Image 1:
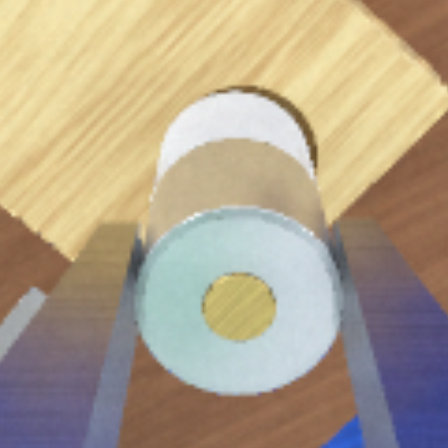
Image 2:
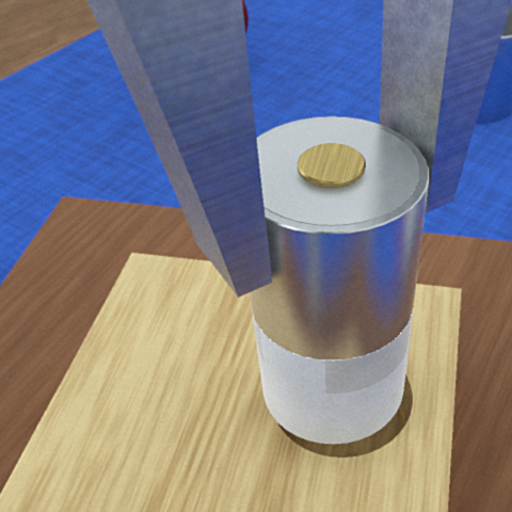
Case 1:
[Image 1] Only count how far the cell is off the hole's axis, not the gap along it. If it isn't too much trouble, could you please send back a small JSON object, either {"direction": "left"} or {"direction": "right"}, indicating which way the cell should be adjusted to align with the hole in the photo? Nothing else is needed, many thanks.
{"direction": "right"}
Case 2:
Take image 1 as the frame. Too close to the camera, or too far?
Too close.
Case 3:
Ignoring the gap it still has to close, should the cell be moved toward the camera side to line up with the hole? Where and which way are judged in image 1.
No
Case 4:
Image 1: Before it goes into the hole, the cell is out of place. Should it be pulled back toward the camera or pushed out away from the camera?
Pushed out
